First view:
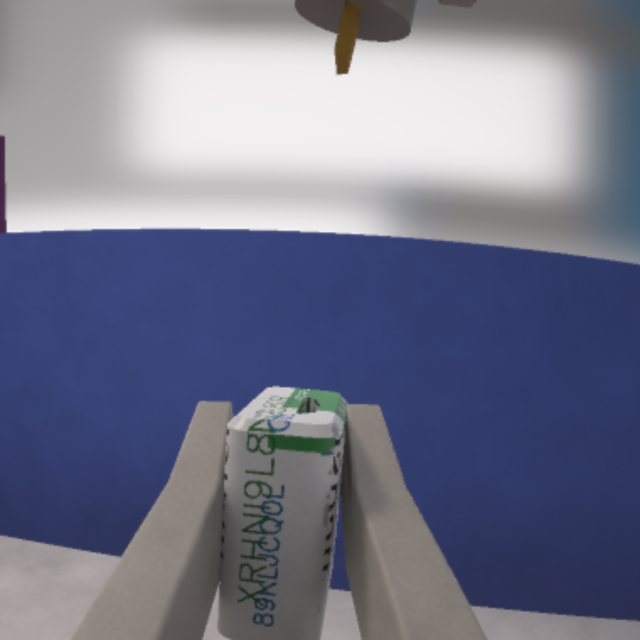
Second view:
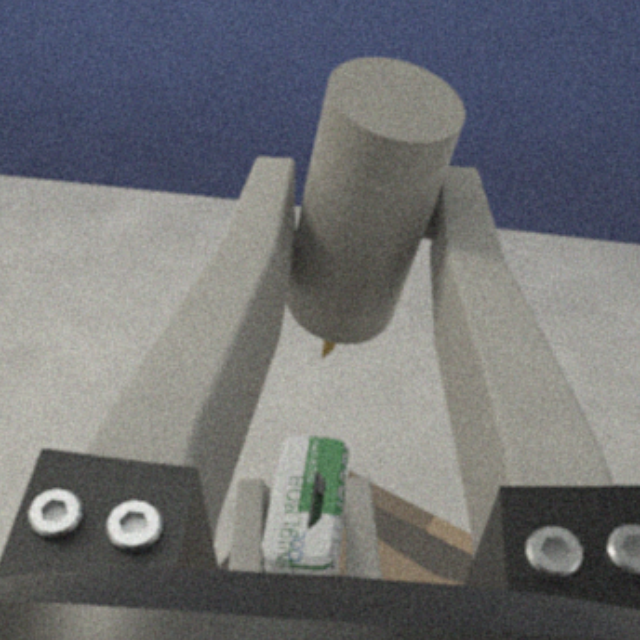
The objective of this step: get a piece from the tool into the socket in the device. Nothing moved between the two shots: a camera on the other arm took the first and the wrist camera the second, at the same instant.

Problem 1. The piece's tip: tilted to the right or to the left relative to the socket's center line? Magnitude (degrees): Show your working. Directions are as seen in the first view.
Tip at [341, 64]
10 mm back along its center line: [353, 13]
If it were straight, that would be at [343, 13]
The difference has a component of 10.3 px to the right
At about 5.81 px/mm, that's 10.3 / 5.81 = 1.8 mm
Its tail end leans asin(1.8 / 10) = 10° that way, so its tip points to the left
Final answer: 10° left
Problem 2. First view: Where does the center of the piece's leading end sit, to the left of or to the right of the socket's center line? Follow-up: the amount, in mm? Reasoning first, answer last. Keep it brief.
Tip at [341, 64], socket at [309, 405]
Gap along the axis ≈ 59.7 mm
Pushed straight in, it lands at [322, 405]
Its miss has a component of 12.3 px to the right
Scale that way ≈ 5.82 px/mm
Offset = 12.3 / 5.82 = 2.1 mm
Final answer: 2.1 mm right
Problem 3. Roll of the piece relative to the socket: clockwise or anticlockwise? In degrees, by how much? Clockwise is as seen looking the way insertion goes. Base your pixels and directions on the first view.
2° anticlockwise
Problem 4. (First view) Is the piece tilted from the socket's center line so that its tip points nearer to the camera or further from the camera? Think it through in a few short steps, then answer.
Tip at [341, 64]
10 mm back along its center line: [353, 13]
If it were straight, that would be at [343, 13]
The difference has a component of 1.2 px nearer to the camera
At about 2.16 px/mm, that's 1.2 / 2.16 = 0.6 mm
Its tail end leans asin(0.6 / 10) = 3° that way, so its tip points further from the camera
Final answer: further
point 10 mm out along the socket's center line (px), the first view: [314, 347]
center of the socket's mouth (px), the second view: [317, 499]
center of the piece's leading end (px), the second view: [330, 328]
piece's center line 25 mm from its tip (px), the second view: [359, 230]
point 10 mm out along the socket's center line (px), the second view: [317, 477]
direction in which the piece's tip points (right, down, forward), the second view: [-0.17, 0.74, 0.65]
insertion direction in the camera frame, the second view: [0.01, 0.80, 0.60]
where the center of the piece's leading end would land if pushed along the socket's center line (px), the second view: [326, 497]
